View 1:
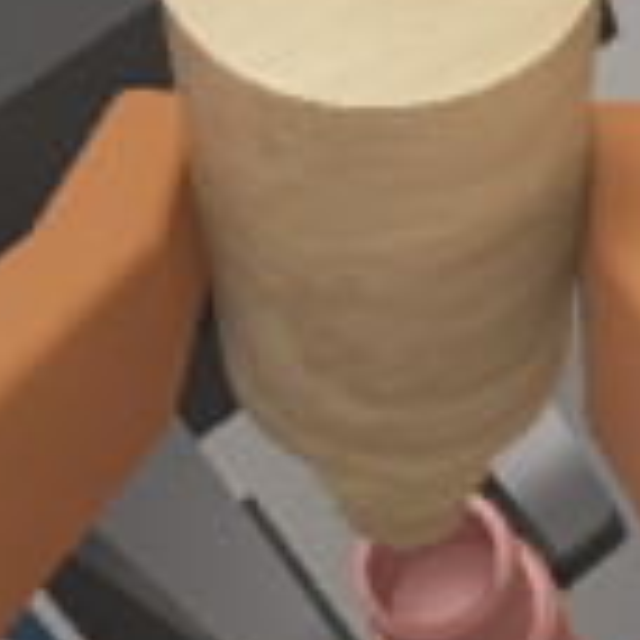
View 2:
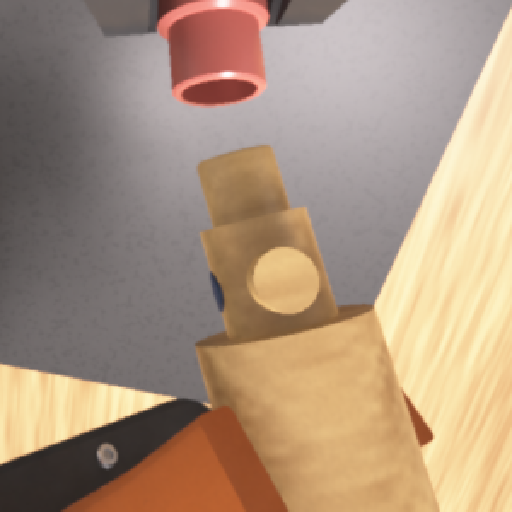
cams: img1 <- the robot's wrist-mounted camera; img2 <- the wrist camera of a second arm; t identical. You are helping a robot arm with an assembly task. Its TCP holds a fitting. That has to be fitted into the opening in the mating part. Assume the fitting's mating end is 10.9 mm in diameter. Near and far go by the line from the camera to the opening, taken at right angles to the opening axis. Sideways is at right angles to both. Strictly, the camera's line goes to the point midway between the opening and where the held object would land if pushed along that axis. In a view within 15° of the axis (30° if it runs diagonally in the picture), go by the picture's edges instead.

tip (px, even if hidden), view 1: [403, 488]
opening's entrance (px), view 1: [431, 560]
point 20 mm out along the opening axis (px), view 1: [368, 448]
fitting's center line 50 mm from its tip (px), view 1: [386, 84]
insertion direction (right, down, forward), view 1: [0.21, 0.59, 0.78]
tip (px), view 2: [233, 155]
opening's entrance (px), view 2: [219, 92]
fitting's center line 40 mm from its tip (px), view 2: [319, 454]
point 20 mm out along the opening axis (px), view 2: [232, 227]
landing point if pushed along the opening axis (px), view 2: [226, 89]
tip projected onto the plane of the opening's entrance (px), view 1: [432, 542]
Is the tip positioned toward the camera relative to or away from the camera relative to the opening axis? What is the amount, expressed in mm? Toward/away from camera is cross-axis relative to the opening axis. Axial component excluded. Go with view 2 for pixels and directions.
toward, 1 mm
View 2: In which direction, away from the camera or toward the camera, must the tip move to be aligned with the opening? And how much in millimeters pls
away, 1 mm
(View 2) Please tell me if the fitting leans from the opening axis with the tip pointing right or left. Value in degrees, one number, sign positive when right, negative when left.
-10
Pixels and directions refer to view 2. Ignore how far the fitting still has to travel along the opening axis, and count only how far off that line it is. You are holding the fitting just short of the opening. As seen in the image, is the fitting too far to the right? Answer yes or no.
Yes
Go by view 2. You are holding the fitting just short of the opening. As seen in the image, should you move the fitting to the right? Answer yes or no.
No
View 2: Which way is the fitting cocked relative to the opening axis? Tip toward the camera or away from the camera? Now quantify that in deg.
toward, 8 degrees
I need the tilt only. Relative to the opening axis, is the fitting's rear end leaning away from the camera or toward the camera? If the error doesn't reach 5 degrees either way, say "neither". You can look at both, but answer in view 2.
away
